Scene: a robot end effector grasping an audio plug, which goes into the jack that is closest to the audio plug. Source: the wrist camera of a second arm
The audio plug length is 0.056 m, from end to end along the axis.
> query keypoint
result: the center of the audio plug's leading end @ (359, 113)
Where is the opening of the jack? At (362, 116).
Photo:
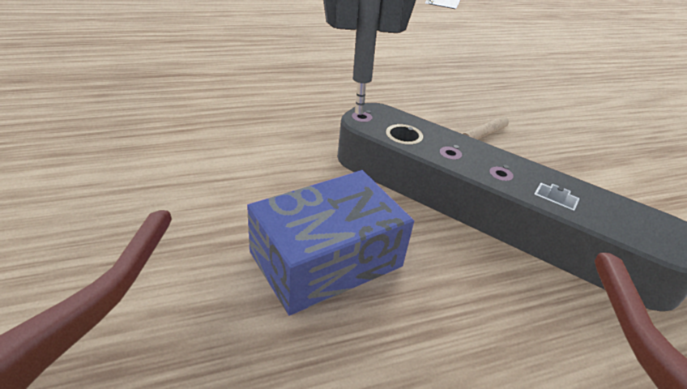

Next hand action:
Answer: Tilt the audio plug's back end 2.0 deg to the right, pivoting on its lower end. Shift the audio plug 1.2 mm to the right and 4.4 mm away from the viewer. Then slide it straight in.
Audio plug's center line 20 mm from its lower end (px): (363, 63)
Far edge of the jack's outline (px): (362, 114)
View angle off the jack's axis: 61.4 deg
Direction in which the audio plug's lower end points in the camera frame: [-0.06, 0.78, 0.63]
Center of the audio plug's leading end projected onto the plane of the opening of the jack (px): (358, 121)
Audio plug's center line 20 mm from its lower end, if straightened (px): (365, 63)
